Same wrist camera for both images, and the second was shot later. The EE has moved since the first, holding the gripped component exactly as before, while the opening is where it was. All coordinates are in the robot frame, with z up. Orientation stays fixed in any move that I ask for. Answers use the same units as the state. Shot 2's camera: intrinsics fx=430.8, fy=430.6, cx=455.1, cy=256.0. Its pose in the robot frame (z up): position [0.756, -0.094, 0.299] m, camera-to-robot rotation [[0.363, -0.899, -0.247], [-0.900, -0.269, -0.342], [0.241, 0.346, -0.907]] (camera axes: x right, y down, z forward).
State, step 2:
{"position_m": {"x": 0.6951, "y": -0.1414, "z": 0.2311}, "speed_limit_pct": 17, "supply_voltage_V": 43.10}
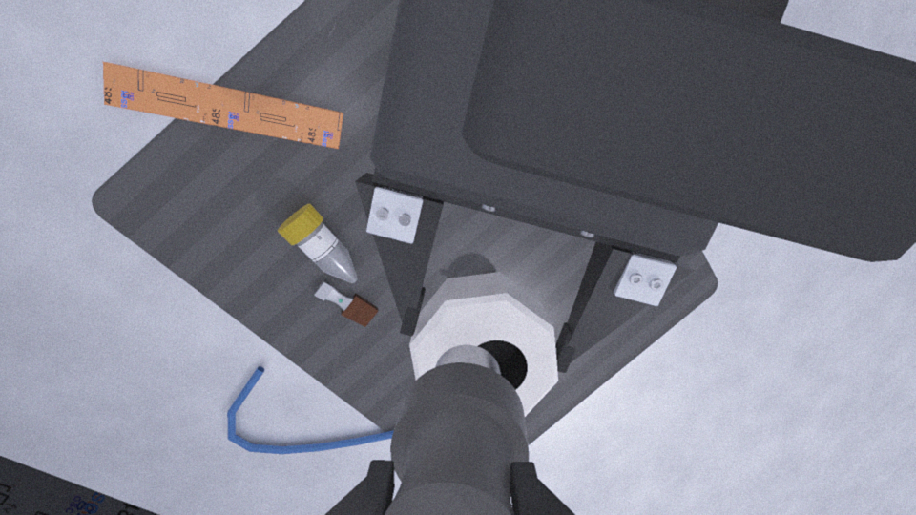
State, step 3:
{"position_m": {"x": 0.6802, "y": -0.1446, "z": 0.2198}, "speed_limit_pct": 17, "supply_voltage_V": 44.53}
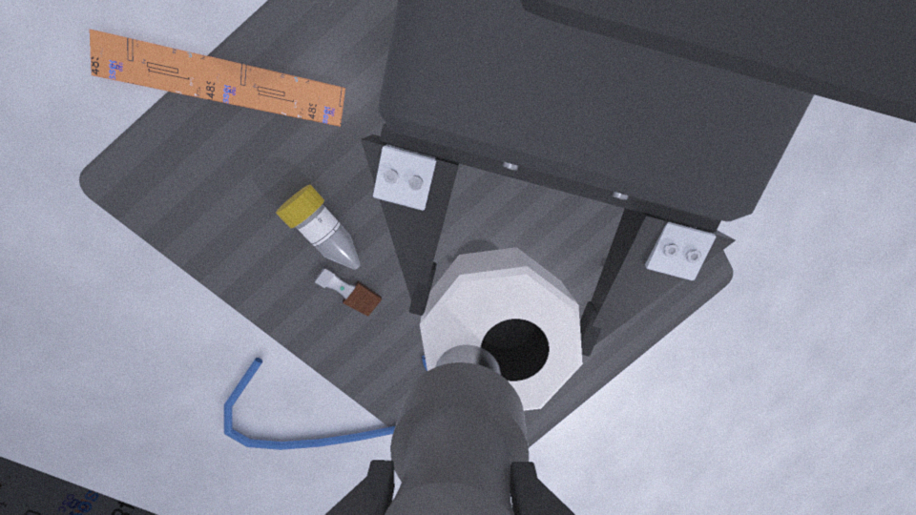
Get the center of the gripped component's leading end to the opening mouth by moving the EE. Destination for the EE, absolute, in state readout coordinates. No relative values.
{"x": 0.6942, "y": -0.1571, "z": 0.2221}

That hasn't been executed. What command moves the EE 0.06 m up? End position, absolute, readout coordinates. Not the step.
{"x": 0.6802, "y": -0.1446, "z": 0.2798}
